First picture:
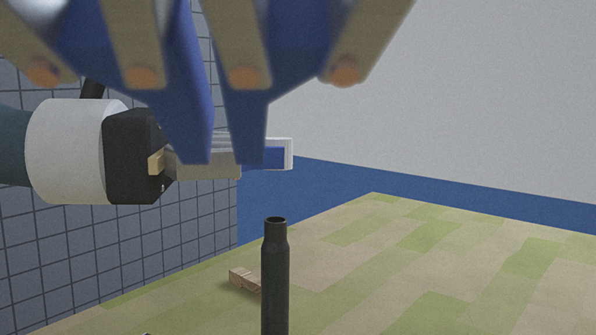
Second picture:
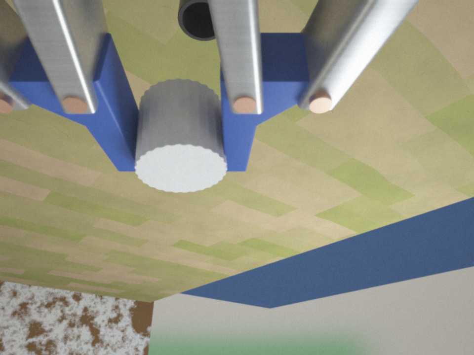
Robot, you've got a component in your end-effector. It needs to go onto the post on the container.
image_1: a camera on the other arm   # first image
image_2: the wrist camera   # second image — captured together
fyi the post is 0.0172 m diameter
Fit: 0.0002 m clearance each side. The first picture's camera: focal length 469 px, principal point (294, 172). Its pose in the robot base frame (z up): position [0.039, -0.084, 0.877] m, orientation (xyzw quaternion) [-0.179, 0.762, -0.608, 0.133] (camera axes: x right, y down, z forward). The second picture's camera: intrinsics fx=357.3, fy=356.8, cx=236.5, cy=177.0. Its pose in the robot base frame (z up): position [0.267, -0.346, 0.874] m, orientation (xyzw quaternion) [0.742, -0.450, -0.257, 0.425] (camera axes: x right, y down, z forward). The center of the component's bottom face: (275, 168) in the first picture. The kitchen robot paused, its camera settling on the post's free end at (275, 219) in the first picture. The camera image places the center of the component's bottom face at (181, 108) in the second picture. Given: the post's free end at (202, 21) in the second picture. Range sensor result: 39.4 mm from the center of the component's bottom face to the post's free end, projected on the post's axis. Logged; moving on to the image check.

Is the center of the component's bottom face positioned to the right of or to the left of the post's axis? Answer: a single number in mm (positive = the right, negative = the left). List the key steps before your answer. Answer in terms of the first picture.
Leading end at (275, 168), post at (275, 219)
Gap along the axis ≈ 39.4 mm
Pushed straight on, it lands at (275, 221)
Its miss has a component of 0.0 px to the right
Scale that way ≈ 1.37 px/mm
Offset = 0.0 / 1.37 = 0.0 mm
Answer: 0.0

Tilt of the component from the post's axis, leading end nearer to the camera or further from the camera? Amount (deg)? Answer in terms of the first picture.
5 degrees nearer

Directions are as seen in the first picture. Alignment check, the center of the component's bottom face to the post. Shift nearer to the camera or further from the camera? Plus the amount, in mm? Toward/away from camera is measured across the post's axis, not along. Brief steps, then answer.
The first picture: leading end at (275, 168), post at (275, 219)
The second picture: leading end at (181, 108), post at (202, 21)
Let g be the gap along the axis, d the offset away from the first picture's camera, and s the offset to the right in the first picture
s ≈ 0.0 mm
In the first picture it looks 36.0 mm out along the axis: 0.95 g + 0.32 d = 36.0
In the second picture it looks -4.2 mm across the axis (right is positive): 0.99 d + 0.15 s = -4.2
Solving: g = 39.3 mm, d = -4.2 mm
Answer: 4.2 mm further
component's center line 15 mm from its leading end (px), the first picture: (276, 147)
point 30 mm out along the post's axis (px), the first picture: (275, 179)
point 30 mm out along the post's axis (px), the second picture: (197, 84)
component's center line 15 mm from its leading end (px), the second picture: (181, 151)
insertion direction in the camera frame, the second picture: [0.00, -0.86, 0.51]
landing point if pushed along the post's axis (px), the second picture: (190, 21)
